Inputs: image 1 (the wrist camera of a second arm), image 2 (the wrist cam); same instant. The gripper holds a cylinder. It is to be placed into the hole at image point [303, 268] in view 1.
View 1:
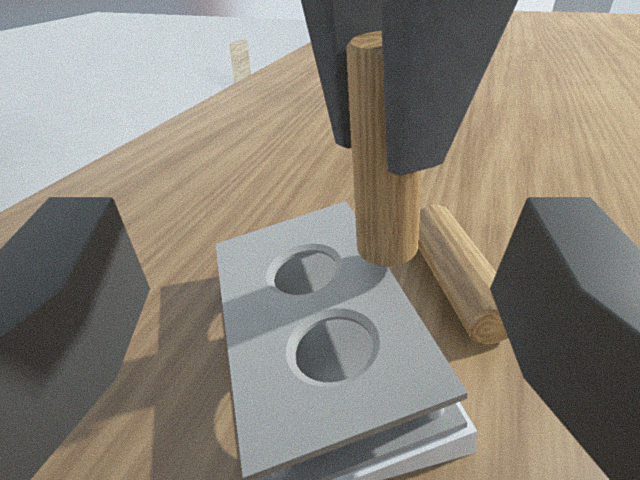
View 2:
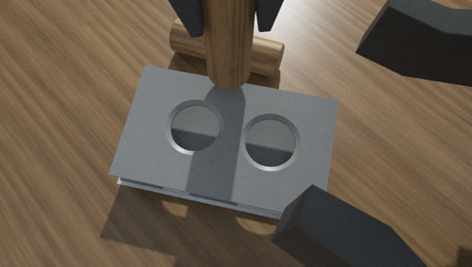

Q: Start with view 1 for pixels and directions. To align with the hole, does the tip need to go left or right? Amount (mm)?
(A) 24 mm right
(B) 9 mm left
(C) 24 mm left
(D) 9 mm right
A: C

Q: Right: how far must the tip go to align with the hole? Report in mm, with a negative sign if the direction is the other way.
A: -24

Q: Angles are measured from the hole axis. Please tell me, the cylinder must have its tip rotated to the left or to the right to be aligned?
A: To the right.

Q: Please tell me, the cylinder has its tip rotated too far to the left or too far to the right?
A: Too far to the left.

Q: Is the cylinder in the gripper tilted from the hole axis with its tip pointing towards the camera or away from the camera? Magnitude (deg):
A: 0 degrees

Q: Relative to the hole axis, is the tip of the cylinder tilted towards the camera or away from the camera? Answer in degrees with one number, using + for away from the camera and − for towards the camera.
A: 0

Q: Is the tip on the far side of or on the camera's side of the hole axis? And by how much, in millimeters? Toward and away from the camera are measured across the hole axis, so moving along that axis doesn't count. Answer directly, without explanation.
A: camera's side, 5 mm

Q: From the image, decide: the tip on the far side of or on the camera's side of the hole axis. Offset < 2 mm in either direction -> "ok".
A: camera's side

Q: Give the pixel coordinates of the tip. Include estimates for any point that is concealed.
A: [386, 248]

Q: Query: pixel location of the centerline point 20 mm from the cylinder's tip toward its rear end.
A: [387, 186]

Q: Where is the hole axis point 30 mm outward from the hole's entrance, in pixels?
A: [276, 182]

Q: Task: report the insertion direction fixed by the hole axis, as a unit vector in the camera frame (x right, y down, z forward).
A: [0.20, 0.77, 0.60]

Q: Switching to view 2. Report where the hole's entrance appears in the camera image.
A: [194, 126]

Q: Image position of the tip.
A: [228, 72]

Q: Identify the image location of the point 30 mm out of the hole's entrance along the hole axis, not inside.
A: [179, 94]

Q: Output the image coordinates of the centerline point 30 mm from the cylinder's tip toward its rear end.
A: [228, 17]

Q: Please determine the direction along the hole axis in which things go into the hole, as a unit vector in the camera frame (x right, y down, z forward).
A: [0.04, 0.30, 0.95]

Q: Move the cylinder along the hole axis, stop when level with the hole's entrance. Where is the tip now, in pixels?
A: [229, 77]

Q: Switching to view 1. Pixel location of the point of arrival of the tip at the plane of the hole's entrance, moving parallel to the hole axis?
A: [388, 260]
